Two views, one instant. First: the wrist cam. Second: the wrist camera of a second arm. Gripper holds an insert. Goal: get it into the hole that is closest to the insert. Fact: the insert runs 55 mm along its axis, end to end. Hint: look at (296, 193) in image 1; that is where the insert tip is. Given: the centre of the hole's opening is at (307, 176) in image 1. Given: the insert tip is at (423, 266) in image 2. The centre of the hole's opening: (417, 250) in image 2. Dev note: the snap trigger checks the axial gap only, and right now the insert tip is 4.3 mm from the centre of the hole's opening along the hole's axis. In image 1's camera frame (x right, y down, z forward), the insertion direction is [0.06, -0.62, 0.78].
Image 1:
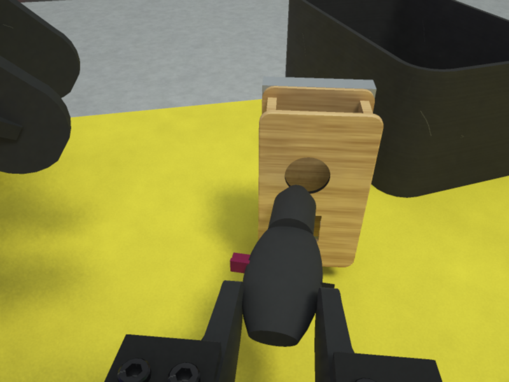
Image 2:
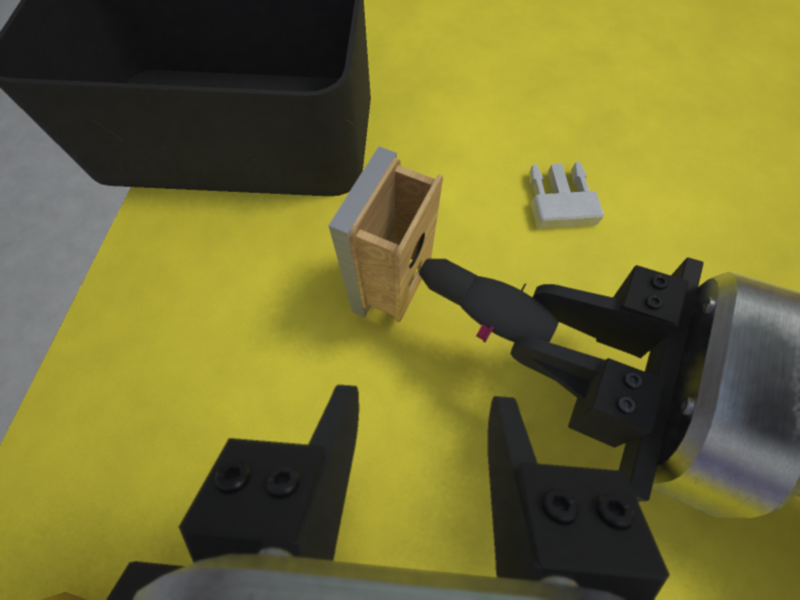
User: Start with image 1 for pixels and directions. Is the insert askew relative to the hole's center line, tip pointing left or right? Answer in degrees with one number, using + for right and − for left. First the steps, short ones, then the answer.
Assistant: Tip at (296, 193)
50 mm back along its center line: (275, 321)
If it were straight, that would be at (298, 324)
The difference has a component of 22.7 px left
At about 4.21 px/mm, that's 22.7 / 4.21 = 5.4 mm
Its back end leans asin(5.4 / 50) = 6° that way, so its tip points right
=> 6

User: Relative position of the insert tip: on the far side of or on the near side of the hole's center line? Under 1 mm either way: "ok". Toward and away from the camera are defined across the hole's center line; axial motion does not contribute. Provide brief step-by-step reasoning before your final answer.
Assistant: Image 1: tip at (296, 193), hole at (307, 176)
Image 2: tip at (423, 266), hole at (417, 250)
Let g be the gap along the axis, d the offset away from image 1's camera, and s the offset to the right in image 1
s ≈ -3.7 mm
In image 1 it looks 5.5 mm out along the axis: 0.59 g + 0.81 d + 0.02 s = 5.5
In image 2 it looks 4.6 mm out along the axis: 0.99 g + 0.16 d + 0.07 s = 4.6
Solving: g = 4.3 mm, d = 3.7 mm
=> Far side

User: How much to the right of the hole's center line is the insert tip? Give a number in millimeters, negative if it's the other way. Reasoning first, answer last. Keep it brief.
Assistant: Tip at (296, 193), hole at (307, 176)
Gap along the axis ≈ 4.3 mm
Pushed straight in, it lands at (296, 185)
Its miss has a component of 10.9 px left
Scale that way ≈ 2.98 px/mm
Offset = 10.9 / 2.98 = 3.7 mm
=> -3.7

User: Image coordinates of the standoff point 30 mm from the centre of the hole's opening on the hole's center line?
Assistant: (310, 240)

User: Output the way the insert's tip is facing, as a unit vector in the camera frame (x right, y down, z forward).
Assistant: [0.17, -0.61, 0.78]

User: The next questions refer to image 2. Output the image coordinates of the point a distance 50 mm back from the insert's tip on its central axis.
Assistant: (540, 329)

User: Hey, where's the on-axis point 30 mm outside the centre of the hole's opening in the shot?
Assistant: (489, 280)

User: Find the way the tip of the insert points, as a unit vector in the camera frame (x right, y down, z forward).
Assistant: [-0.86, -0.48, 0.20]

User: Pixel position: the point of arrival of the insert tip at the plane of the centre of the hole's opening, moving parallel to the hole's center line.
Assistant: (413, 262)

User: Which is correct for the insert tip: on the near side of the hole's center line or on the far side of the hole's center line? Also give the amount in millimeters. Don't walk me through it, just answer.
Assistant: Far side, 2.1 mm

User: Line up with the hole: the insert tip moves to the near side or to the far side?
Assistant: Near side
